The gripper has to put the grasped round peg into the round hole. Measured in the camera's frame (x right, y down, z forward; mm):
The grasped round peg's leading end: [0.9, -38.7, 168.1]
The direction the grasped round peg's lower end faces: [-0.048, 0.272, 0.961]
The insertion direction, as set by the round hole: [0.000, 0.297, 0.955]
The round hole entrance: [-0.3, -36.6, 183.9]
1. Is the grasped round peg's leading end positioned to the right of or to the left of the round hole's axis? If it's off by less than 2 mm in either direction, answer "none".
none
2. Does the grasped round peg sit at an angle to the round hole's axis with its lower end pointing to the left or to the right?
left
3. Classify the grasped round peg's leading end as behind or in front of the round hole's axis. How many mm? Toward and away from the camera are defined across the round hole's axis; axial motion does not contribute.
in front, 2.7 mm
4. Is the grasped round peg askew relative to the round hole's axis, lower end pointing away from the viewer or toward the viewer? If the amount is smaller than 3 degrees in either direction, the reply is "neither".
neither
